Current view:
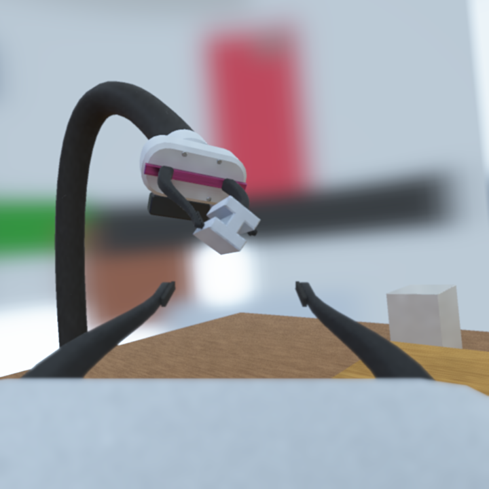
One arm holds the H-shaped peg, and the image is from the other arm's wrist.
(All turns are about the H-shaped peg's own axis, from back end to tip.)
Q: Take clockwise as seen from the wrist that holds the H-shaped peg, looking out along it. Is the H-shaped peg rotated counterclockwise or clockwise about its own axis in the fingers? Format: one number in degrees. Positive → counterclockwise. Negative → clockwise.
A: 30
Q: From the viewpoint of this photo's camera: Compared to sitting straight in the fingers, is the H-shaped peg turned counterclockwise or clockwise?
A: clockwise
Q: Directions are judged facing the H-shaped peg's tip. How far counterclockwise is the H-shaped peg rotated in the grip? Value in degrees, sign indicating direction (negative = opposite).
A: -30
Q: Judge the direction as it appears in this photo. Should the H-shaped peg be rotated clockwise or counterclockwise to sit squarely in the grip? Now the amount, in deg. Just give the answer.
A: counterclockwise, 30°
